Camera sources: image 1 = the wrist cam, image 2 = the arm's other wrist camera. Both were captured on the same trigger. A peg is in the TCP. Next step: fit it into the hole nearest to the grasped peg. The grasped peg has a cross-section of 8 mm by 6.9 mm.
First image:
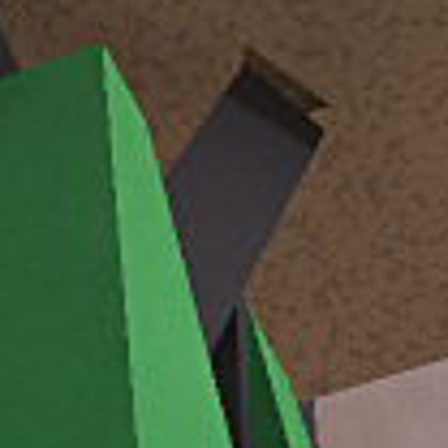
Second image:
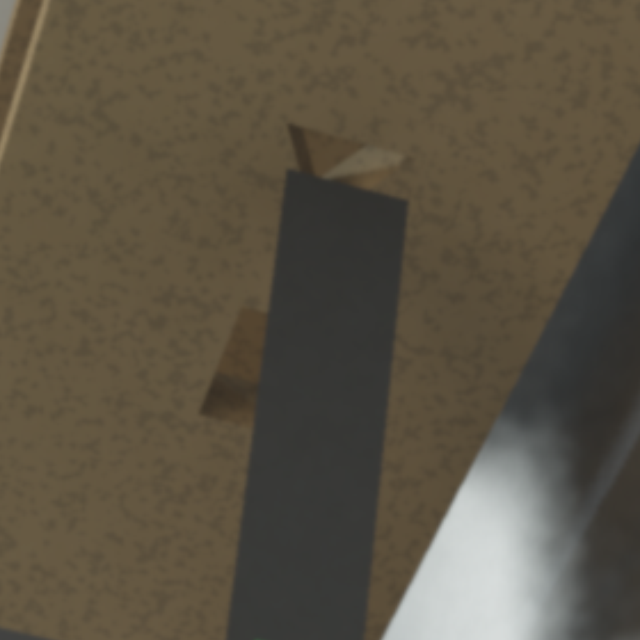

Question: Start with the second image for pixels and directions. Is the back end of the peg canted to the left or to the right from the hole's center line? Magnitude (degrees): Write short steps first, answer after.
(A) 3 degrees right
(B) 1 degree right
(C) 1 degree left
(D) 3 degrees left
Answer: Tip at (336, 204)
20 mm back along its center line: (304, 478)
If it were straight, that would be at (327, 424)
The difference has a component of 21.2 px to the left
At about 17.25 px/mm, that's 21.2 / 17.25 = 1.2 mm
Its back end leans asin(1.2 / 20) = 3° that way, so its tip points to the right
So: D
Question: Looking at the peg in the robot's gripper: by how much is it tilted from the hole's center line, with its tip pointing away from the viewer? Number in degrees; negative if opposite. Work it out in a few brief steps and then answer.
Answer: Tip at (336, 204)
20 mm back along its center line: (304, 478)
If it were straight, that would be at (327, 424)
The difference has a component of 63.7 px away from the viewer
At about 12.46 px/mm, that's 63.7 / 12.46 = 5.1 mm
Its back end leans asin(5.1 / 20) = 15° that way, so its tip points toward the viewer
So: -15
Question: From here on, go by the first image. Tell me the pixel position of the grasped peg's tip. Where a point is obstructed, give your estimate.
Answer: (266, 118)
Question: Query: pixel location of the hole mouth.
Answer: (268, 96)
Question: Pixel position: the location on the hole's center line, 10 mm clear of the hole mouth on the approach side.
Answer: (262, 159)
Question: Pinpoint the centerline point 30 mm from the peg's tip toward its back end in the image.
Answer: (196, 232)
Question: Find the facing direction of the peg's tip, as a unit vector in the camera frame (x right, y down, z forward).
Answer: [0.20, -0.18, 0.96]
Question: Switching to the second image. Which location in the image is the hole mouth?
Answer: (338, 169)
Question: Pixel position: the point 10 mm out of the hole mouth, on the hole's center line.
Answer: (333, 271)
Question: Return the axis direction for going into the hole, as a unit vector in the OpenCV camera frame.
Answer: [0.05, -0.71, 0.70]
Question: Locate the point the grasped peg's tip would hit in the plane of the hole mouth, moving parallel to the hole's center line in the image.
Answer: (338, 169)
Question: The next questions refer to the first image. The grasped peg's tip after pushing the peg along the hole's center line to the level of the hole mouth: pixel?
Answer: (268, 96)
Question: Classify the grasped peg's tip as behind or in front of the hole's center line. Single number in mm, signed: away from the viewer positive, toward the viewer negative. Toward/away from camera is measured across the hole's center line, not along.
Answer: 0.0
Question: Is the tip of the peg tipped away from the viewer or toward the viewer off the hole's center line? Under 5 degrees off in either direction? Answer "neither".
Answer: away
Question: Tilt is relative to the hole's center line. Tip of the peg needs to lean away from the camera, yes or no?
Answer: No
